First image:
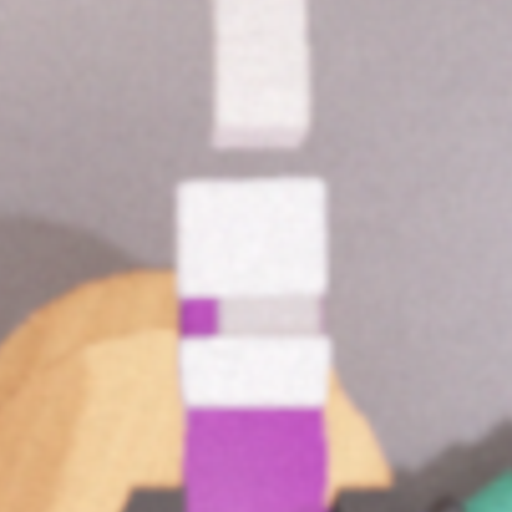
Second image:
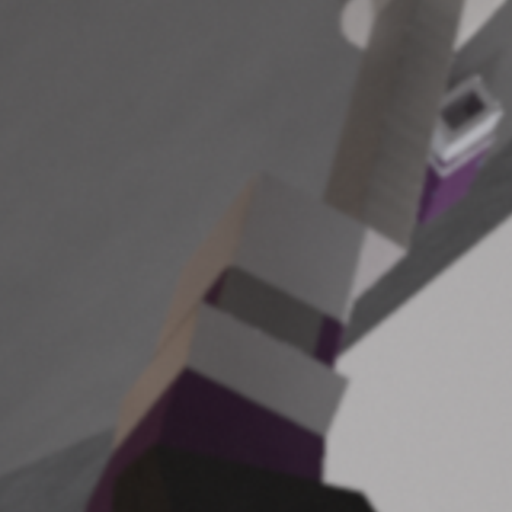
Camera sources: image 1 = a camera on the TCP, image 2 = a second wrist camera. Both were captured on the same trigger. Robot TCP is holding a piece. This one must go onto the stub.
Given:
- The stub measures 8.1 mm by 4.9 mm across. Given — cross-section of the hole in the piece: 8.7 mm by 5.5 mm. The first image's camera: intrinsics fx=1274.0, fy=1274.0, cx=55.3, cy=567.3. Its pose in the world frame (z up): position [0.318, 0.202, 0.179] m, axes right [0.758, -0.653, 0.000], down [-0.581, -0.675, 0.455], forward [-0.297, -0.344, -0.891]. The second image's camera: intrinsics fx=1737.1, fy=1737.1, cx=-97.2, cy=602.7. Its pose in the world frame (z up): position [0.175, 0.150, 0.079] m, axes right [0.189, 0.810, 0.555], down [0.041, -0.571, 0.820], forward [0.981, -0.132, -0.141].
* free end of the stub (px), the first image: [258, 136]
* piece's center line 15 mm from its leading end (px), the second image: [233, 384]
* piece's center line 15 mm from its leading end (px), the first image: [248, 352]
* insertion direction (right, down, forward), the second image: [0.31, -0.79, 0.53]
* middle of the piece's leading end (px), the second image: [273, 249]
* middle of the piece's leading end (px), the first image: [246, 202]
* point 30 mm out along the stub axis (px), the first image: [264, 457]
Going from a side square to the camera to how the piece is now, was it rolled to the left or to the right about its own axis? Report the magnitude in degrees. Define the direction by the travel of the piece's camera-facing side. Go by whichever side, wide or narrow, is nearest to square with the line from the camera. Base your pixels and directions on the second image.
18 degrees right
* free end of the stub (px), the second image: [352, 265]
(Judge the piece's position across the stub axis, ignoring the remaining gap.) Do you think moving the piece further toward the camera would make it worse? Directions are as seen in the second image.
Yes
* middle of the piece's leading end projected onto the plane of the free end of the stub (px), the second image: [282, 221]
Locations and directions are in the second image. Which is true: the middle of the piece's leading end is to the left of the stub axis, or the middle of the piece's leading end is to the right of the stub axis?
left
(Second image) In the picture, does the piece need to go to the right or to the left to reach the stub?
It needs to go to the right.
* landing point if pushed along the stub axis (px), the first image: [245, 168]
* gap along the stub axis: 3.4 mm
